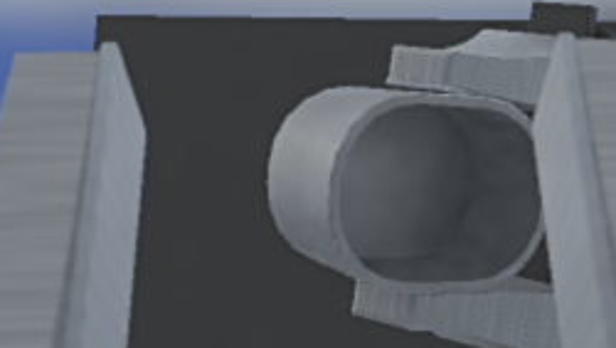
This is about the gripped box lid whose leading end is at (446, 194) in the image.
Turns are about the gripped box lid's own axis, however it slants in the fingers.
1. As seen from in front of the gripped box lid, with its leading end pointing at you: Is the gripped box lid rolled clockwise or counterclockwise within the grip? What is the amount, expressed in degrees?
Counterclockwise, 5°
